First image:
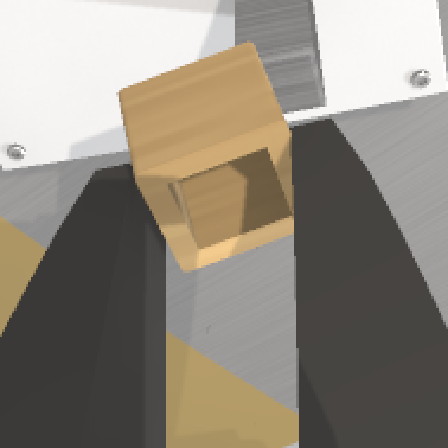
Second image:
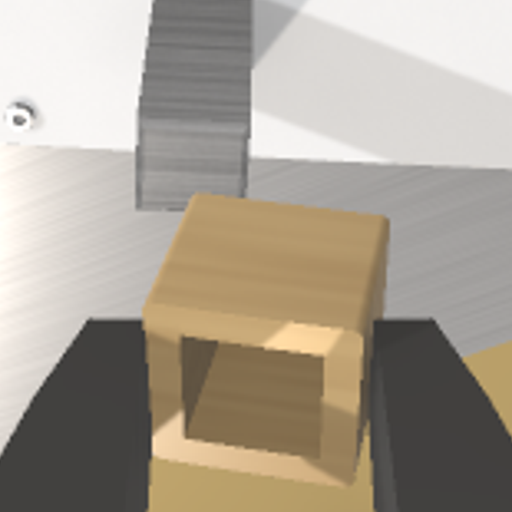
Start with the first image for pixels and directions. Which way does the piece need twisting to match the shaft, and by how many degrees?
Clockwise, 3°
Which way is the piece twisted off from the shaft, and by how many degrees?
Counterclockwise, 3°
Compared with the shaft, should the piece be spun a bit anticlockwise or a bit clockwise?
clockwise
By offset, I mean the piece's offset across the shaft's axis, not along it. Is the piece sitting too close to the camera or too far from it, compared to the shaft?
Too close
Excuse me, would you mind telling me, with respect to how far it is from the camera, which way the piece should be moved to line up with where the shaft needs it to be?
Farther from the camera
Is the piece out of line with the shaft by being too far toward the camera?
Yes
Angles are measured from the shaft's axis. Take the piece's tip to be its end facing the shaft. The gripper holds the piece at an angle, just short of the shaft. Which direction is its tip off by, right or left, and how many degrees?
Left, 12 degrees
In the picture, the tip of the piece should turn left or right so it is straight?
right
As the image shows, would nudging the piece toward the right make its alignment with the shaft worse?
No
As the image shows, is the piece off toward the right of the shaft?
No
